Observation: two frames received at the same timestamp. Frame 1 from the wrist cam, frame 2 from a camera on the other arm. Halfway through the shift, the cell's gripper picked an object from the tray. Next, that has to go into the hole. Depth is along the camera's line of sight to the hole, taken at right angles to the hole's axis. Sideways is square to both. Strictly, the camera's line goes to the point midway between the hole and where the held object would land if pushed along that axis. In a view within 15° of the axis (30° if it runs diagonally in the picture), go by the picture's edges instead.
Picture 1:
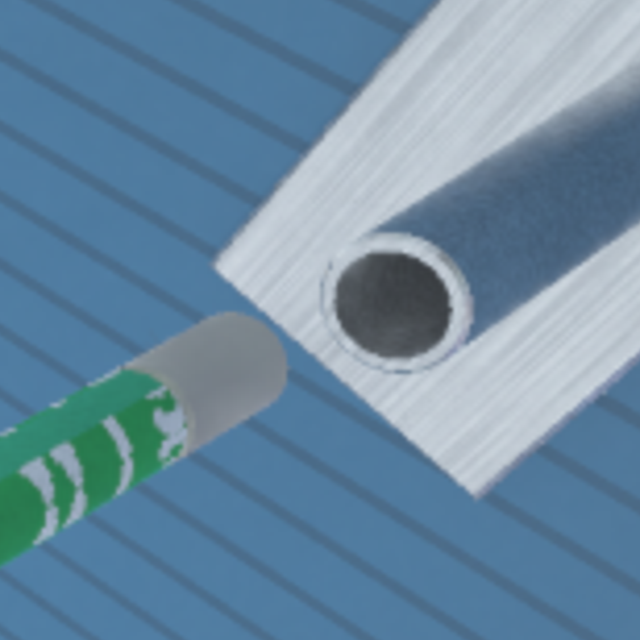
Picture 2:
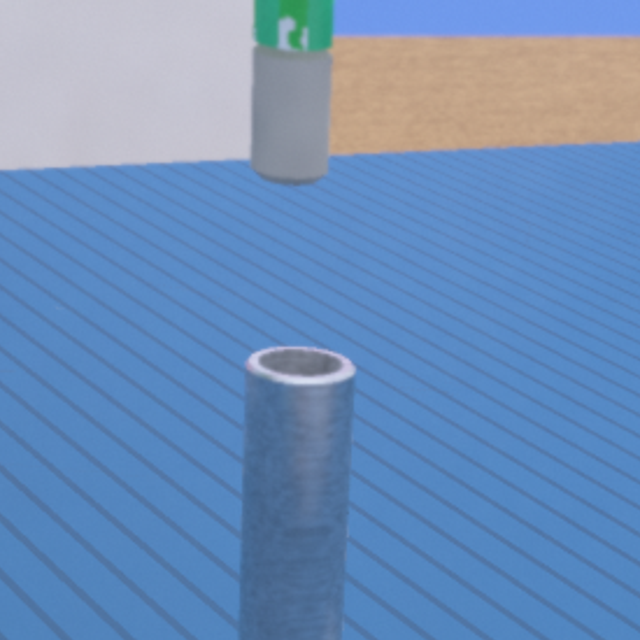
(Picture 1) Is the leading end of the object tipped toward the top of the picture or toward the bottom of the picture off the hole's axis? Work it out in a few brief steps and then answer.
Leading end at [243, 358]
20 mm back along its center line: [85, 450]
If it were straight, that would be at [89, 458]
The difference has a component of 9.2 px toward the top of the picture
At about 14.08 px/mm, that's 9.2 / 14.08 = 0.7 mm
Its back end leans asin(0.7 / 20) = 2° that way, so its leading end points toward the bottom of the picture
So: down
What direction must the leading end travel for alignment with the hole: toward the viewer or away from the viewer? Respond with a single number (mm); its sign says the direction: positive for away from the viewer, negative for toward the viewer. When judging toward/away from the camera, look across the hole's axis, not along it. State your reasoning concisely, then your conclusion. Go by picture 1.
Picture 1: leading end at [243, 358], hole at [391, 305]
Picture 2: leading end at [289, 177], hole at [300, 362]
Let g be the gap along the axis, d the offset away from picture 1's camera, and s the offset downward in picture 1
s ≈ -2.9 mm
In picture 1 it looks 9.9 mm out along the axis: 0.55 g + 0.83 d + 0.01 s = 9.9
In picture 2 it looks 19.3 mm out along the axis: 0.95 g + 0.04 d + 0.32 s = 19.3
Solving: g = 21.4 mm, d = -2.2 mm
So: 2.2
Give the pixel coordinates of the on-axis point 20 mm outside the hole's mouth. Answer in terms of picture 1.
[255, 396]
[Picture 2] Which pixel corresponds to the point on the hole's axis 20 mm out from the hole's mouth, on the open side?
[307, 185]
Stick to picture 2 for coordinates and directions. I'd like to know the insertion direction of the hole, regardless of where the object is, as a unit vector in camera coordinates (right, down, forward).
[-0.11, 0.91, 0.40]
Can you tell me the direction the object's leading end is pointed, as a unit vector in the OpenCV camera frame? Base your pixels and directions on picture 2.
[-0.12, 0.90, 0.43]
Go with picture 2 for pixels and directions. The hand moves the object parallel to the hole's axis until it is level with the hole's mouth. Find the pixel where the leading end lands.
[282, 370]
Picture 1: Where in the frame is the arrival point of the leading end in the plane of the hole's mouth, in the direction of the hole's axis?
[390, 262]
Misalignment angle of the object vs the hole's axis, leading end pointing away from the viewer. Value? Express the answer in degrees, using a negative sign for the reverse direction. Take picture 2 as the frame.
2
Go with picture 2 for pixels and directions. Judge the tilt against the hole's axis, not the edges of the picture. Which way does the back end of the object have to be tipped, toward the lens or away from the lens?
Away from the lens
